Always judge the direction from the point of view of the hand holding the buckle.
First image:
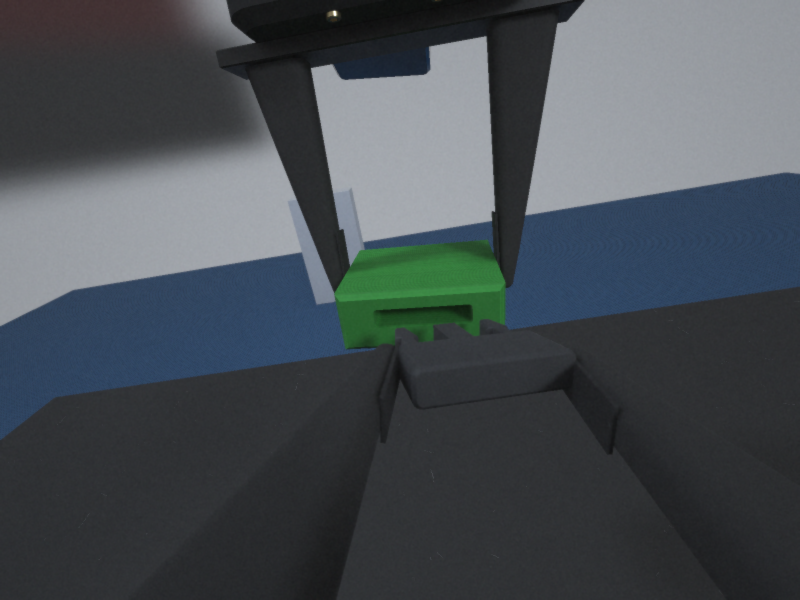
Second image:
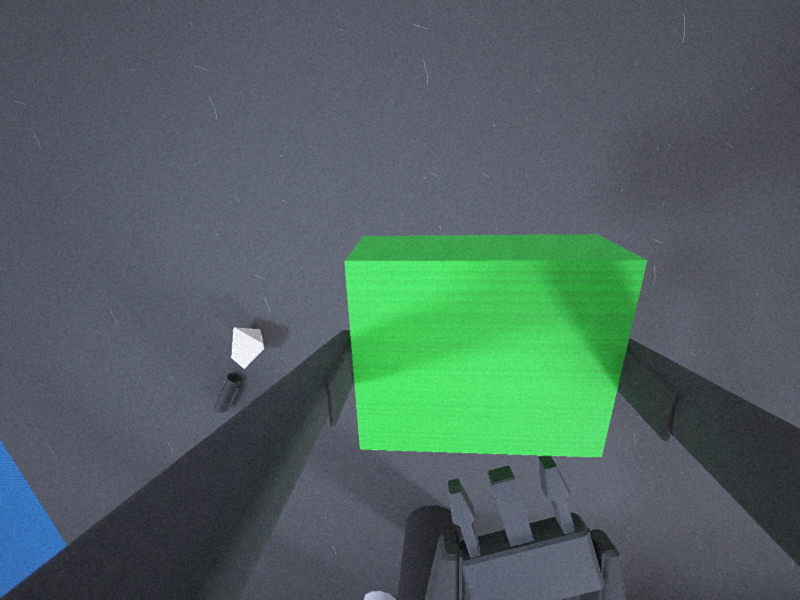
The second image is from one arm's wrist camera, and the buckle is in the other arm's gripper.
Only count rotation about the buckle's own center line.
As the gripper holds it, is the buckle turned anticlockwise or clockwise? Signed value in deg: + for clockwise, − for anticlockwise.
-3
